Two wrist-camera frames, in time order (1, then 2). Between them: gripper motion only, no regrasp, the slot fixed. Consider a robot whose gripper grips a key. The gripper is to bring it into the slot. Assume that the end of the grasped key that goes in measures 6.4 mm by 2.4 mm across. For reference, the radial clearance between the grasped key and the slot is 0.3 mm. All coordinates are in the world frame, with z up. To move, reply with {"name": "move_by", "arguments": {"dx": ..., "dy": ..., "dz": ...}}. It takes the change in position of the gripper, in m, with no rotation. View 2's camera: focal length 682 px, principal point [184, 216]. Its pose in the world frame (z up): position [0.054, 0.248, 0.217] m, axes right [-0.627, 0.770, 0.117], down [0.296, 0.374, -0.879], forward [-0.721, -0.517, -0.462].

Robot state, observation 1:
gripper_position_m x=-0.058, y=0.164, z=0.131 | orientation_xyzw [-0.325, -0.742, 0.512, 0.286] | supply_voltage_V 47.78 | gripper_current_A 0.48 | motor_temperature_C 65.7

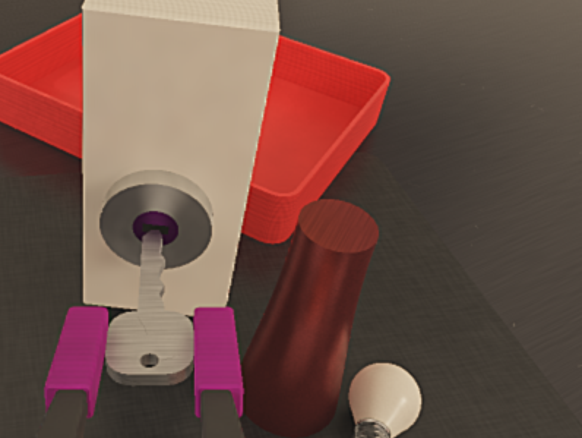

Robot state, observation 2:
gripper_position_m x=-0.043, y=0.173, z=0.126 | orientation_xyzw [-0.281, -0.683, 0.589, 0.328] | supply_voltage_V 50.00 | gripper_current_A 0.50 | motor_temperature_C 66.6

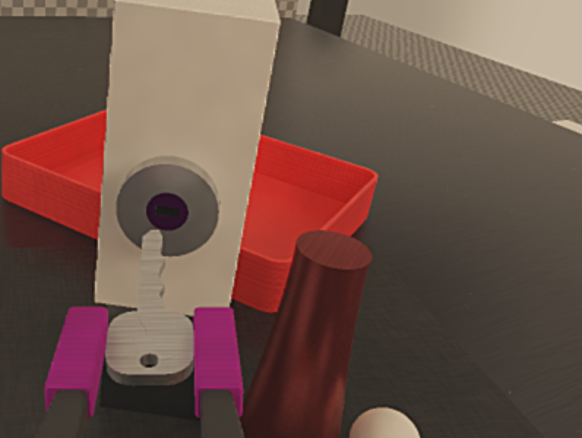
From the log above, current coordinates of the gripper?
x=-0.043, y=0.173, z=0.126
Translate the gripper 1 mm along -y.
{"name": "move_by", "arguments": {"dx": 0.000, "dy": -0.001, "dz": 0.000}}
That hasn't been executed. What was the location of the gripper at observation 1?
x=-0.058, y=0.164, z=0.131
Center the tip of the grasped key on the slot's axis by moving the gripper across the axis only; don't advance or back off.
{"name": "move_by", "arguments": {"dx": -0.001, "dy": 0.001, "dz": -0.002}}
